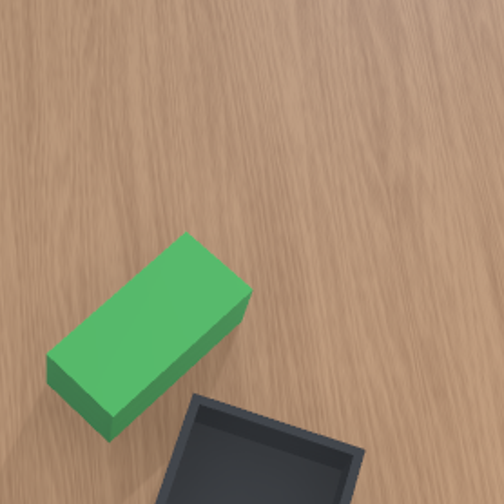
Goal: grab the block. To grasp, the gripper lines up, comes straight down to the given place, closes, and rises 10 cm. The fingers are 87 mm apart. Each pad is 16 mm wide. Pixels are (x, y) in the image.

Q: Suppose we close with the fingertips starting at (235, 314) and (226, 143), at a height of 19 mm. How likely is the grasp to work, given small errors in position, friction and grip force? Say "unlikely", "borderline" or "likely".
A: unlikely
